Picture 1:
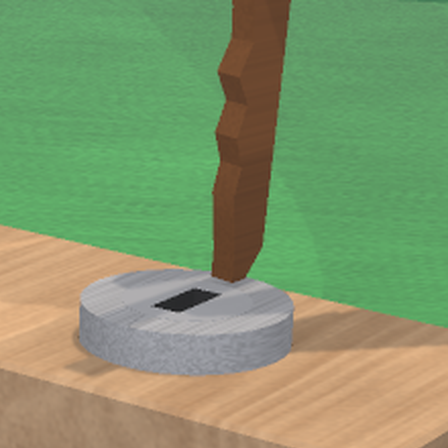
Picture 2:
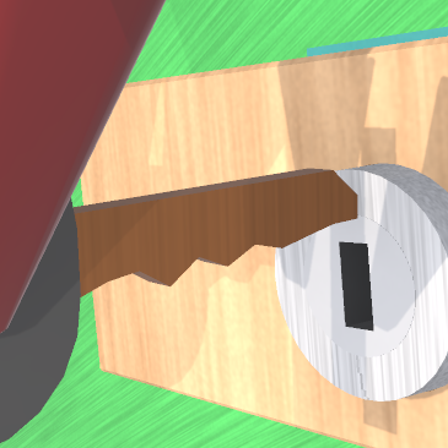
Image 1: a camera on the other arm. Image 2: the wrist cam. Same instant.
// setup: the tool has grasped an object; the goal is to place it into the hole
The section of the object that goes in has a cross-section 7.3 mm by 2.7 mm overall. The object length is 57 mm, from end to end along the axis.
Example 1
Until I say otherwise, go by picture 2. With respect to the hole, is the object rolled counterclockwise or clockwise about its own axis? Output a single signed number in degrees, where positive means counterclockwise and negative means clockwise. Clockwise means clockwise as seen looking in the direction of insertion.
-5

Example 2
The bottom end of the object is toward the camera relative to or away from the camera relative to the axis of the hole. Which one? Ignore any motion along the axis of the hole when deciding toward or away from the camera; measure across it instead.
Toward

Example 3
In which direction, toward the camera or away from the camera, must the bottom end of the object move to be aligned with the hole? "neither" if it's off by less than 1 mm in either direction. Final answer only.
Away

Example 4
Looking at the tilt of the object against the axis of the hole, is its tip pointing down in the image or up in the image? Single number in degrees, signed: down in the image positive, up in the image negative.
-1

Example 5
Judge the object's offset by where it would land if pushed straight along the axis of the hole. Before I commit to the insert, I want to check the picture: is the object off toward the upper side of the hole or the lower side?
It's off toward the upper side in the picture.

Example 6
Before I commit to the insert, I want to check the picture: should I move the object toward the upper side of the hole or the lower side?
Move it toward the lower side in the picture.

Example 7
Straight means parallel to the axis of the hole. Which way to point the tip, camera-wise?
Toward the camera.

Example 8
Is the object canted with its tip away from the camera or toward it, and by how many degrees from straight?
Tip away from the camera, 3°
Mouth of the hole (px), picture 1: [186, 300]
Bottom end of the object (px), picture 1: [227, 277]
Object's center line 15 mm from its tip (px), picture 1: [243, 134]
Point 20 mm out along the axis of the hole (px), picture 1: [195, 101]
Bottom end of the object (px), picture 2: [345, 205]
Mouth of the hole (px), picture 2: [356, 285]
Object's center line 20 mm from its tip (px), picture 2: [172, 238]
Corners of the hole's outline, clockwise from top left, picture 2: [339, 241], [368, 243], [374, 331], [345, 326]
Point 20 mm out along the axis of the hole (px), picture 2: [177, 325]
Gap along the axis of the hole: 0.6 mm
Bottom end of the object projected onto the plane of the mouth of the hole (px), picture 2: [350, 204]
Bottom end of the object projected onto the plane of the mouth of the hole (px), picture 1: [227, 283]

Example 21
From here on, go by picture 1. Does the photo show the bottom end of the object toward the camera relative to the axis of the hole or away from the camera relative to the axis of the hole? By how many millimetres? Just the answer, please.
Away, 6.4 mm

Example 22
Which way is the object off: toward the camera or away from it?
Away from the camera, 6.4 mm.
